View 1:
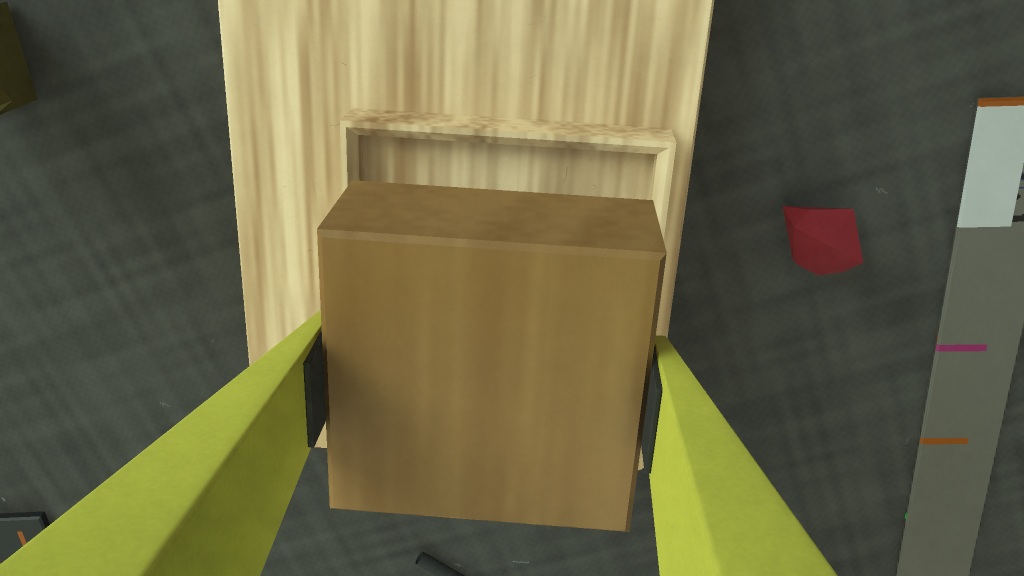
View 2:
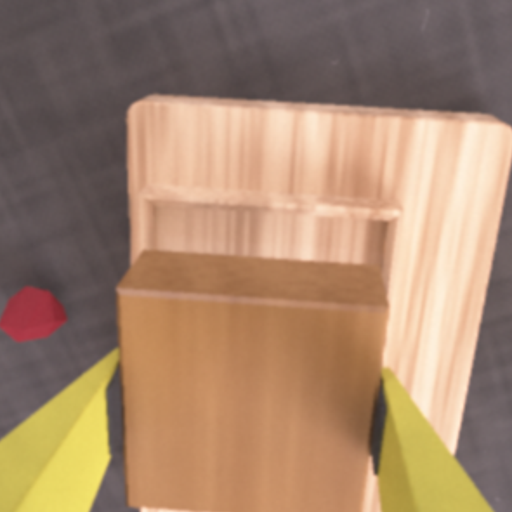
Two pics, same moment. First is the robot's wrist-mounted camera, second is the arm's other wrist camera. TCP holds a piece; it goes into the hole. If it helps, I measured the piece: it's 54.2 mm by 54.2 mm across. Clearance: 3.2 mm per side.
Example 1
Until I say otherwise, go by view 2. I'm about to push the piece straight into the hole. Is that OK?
Yes. It's lined up and straight, so push it straight in.

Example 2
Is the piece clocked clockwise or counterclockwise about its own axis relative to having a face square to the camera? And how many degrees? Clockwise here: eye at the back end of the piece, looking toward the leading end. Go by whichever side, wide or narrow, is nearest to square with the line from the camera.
6.0 deg counterclockwise

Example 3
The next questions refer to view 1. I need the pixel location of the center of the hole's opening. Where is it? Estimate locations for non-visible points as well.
(499, 284)

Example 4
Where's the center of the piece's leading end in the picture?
(495, 322)

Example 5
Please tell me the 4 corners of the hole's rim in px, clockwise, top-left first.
(356, 137), (658, 157), (626, 414), (362, 395)

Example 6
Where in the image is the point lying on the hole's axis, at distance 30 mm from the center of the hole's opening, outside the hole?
(487, 352)

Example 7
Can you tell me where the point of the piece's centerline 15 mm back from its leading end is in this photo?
(489, 360)

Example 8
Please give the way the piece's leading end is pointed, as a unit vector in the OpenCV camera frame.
[0.06, -0.42, 0.91]

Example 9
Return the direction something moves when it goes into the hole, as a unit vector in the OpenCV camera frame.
[0.06, -0.42, 0.91]

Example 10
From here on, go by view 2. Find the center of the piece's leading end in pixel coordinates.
(256, 360)

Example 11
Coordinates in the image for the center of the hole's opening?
(264, 323)

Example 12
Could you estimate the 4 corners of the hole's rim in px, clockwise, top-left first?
(151, 207), (389, 222), (364, 426), (155, 410)

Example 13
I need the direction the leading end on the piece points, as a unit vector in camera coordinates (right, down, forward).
[0.06, -0.42, 0.91]

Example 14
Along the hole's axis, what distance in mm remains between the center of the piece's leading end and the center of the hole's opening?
19.7 mm

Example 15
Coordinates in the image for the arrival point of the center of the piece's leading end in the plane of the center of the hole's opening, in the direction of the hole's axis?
(261, 327)

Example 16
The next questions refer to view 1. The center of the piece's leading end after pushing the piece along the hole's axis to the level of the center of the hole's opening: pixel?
(502, 280)
